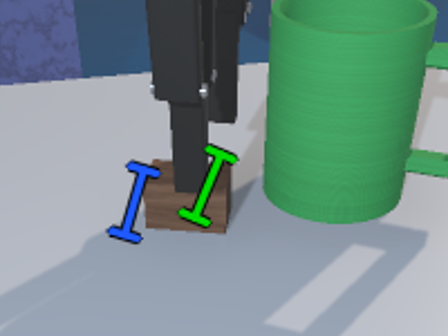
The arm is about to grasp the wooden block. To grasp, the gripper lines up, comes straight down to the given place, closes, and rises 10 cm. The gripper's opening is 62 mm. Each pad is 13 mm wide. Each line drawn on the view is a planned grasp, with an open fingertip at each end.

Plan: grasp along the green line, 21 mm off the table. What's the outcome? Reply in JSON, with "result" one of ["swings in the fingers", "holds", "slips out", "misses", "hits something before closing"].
{"result": "holds"}
